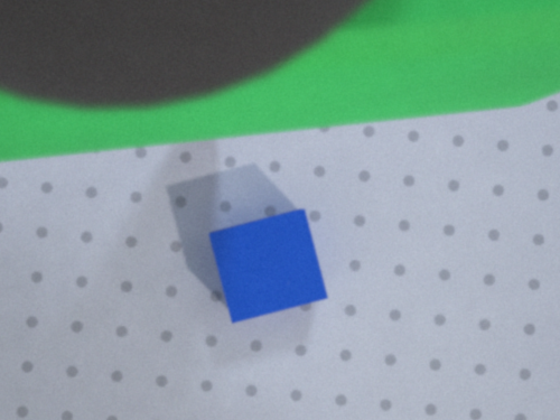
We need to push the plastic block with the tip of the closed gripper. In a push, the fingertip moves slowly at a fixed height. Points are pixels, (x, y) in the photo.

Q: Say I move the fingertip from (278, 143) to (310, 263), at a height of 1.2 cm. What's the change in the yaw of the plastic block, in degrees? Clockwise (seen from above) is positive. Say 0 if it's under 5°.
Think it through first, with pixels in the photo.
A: In the photo, it goes mostly down.
The center of mass is at (266, 263).
The push's line passes right of the center of mass.
Pushing down, right of the center of mass, turns it clockwise.
Answer: 44
